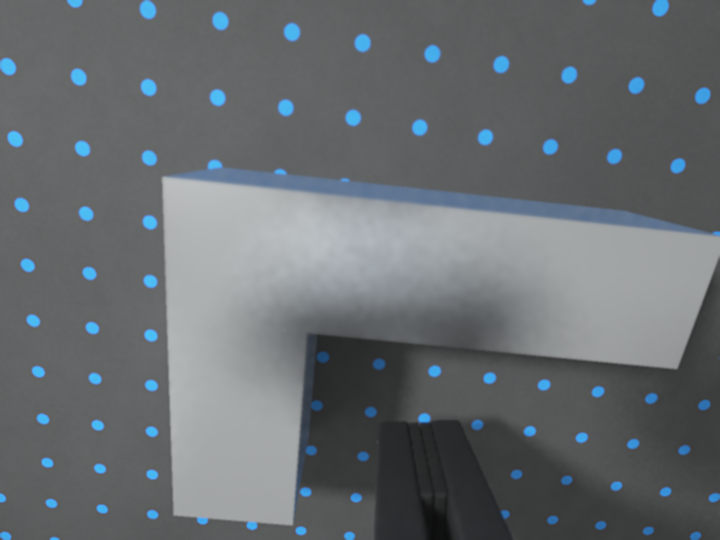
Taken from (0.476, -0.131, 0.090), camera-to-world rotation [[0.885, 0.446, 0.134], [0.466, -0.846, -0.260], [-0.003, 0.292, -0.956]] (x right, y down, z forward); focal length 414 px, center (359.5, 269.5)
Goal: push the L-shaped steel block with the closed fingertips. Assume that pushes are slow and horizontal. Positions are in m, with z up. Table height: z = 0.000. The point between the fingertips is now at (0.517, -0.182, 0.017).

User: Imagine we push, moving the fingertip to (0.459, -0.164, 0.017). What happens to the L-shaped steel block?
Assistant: It slides, and turns clockwise by about 35° (seen from above).

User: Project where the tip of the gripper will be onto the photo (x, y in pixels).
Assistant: (197, 264)
